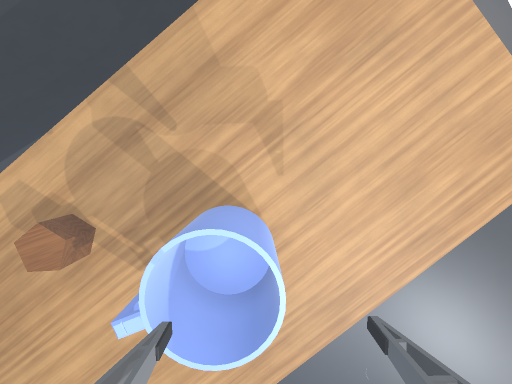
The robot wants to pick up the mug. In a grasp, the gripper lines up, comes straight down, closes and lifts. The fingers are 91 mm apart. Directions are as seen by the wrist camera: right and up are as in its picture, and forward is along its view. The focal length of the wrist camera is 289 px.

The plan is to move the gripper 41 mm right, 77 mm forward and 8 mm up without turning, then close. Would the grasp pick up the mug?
Yes.

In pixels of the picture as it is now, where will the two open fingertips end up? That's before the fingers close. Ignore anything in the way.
(258, 267) and (382, 264)

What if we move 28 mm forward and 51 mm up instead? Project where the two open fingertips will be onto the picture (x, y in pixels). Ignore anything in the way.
(186, 213) and (348, 208)

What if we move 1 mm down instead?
(172, 329) and (367, 324)
